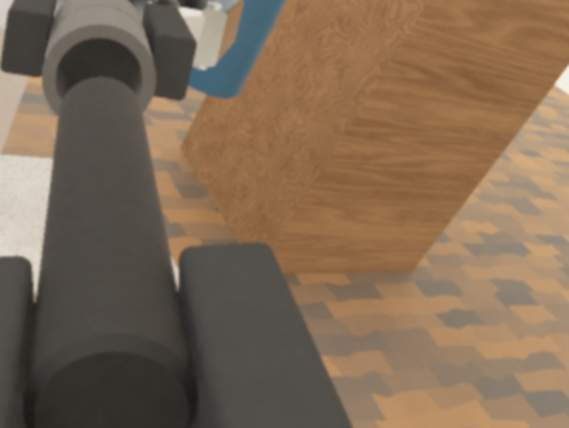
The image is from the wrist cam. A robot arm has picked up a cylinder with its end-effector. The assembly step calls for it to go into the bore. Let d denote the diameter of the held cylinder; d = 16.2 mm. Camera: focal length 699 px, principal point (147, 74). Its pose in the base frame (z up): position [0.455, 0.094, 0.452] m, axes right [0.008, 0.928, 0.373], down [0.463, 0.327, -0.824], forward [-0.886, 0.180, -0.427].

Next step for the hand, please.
It's lined up and straight, so guide it straight in.
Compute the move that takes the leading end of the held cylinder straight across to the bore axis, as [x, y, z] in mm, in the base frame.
[0.0, 0.0, 0.0]
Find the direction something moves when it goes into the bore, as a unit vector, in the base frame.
[-0.98, 0.00, -0.18]
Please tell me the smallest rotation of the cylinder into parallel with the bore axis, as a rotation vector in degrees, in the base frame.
[0, 0, 0]
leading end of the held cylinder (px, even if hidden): (100, 114)
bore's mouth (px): (99, 80)
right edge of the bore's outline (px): (142, 78)
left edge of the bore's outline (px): (55, 81)
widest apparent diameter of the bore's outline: 88 px
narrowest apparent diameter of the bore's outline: 83 px
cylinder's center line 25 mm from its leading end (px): (102, 170)
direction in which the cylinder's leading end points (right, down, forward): [-0.08, -0.30, 0.95]
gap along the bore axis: 22 mm
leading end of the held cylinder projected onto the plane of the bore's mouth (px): (99, 80)
